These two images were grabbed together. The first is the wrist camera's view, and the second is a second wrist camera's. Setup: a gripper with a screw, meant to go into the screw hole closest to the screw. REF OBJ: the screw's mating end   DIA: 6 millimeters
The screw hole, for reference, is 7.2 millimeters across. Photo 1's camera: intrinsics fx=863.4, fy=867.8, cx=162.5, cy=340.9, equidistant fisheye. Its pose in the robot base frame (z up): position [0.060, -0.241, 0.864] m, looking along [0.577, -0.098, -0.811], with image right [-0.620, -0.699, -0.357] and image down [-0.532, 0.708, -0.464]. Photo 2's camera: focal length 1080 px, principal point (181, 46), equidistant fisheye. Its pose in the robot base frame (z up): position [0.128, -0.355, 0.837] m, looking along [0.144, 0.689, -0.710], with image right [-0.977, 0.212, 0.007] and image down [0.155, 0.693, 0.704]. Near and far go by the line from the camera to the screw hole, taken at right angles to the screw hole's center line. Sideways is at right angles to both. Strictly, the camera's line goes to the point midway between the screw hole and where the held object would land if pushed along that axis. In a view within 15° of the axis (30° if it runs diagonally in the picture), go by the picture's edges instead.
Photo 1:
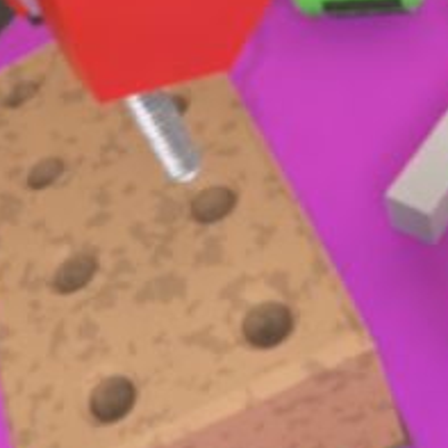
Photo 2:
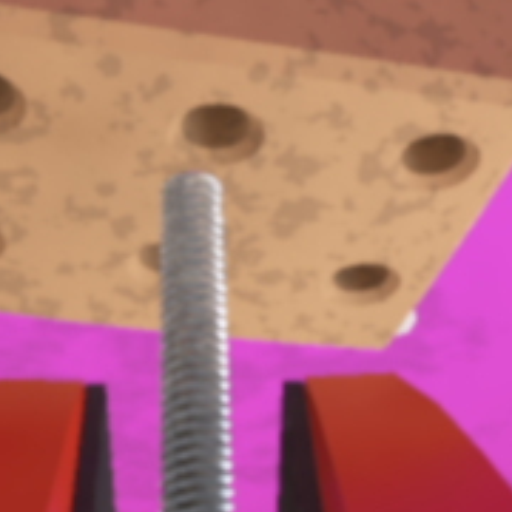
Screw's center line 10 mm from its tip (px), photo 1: (159, 123)
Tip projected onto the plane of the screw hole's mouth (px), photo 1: (197, 191)
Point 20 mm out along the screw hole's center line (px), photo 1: (162, 110)
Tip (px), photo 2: (190, 187)
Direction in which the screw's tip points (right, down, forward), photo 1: [0.36, 0.46, 0.81]
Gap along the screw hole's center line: 6 mm
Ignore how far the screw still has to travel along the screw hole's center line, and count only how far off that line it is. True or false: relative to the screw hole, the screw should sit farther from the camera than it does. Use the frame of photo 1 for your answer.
False
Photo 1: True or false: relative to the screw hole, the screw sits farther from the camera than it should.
True
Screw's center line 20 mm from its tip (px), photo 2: (193, 370)
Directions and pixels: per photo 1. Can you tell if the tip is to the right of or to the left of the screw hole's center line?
Left
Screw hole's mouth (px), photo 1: (209, 198)
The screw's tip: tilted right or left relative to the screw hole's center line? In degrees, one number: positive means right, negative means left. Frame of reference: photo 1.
0
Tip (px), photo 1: (184, 167)
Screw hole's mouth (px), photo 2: (216, 136)
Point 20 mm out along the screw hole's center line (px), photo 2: (222, 307)
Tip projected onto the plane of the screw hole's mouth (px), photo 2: (190, 140)
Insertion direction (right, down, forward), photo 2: [-0.01, -0.70, 0.71]
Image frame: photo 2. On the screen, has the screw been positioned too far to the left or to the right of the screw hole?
It has been positioned too far to the left.
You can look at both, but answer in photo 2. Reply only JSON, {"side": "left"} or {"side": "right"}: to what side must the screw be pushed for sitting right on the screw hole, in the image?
{"side": "right"}
